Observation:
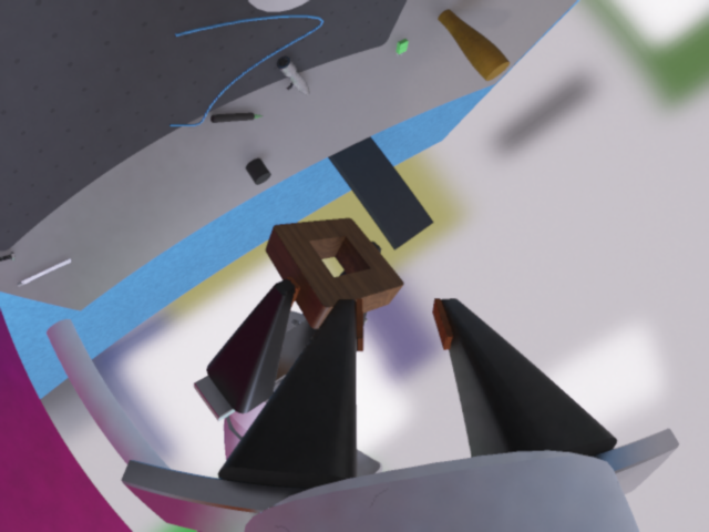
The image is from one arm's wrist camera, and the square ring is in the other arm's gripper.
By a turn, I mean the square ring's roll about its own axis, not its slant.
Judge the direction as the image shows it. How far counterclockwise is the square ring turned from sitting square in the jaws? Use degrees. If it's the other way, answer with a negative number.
-12
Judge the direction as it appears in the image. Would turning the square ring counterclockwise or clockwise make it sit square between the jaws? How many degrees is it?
counterclockwise, 12°
